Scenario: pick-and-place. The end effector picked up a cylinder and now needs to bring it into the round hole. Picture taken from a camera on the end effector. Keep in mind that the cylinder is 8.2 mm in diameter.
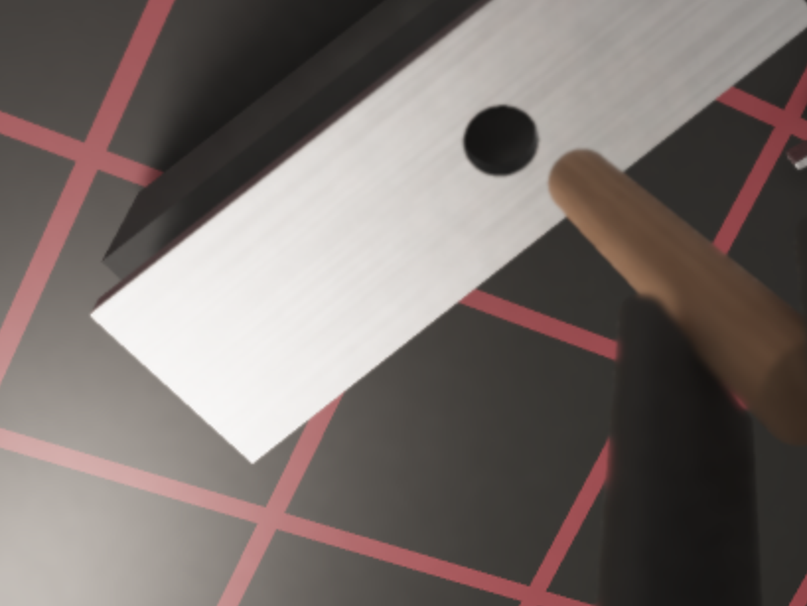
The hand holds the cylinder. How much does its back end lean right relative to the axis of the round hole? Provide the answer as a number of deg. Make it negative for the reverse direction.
+9
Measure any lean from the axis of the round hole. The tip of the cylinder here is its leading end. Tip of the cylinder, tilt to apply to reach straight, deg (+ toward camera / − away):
4°
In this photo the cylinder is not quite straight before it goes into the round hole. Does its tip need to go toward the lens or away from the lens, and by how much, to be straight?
Toward the lens, 4°
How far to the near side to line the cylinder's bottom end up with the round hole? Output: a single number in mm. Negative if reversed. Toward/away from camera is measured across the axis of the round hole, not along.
0
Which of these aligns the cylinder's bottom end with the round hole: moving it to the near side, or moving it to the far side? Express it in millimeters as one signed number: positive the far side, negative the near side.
0
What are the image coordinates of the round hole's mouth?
(501, 141)
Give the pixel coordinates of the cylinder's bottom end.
(580, 181)
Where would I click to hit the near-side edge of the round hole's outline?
(490, 106)
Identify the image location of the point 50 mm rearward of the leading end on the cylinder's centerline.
(729, 319)
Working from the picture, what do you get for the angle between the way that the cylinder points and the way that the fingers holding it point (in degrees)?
29 deg
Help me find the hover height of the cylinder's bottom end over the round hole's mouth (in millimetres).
24 mm
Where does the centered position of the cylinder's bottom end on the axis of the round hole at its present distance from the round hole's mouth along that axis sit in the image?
(515, 204)
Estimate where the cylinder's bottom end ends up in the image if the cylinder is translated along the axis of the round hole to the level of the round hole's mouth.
(557, 120)
